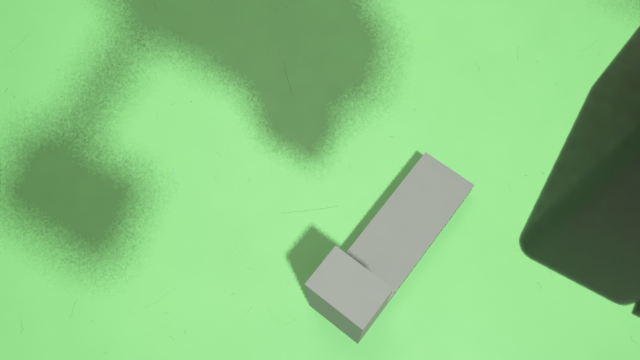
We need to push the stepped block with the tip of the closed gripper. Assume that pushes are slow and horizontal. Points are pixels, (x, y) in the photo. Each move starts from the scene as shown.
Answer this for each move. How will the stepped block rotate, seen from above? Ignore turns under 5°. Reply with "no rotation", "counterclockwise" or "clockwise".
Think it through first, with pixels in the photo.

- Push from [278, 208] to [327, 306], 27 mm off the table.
Center of mass: [376, 262]
Looking along the push, its line passes 26 mm right of the center of mass.
Pushing on the right turns it counterclockwise.
Answer: counterclockwise

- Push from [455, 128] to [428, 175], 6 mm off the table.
Center of mass: [376, 262]
The line of the push goes through the center of mass.
That leaves almost no lever to turn it.
Answer: no rotation
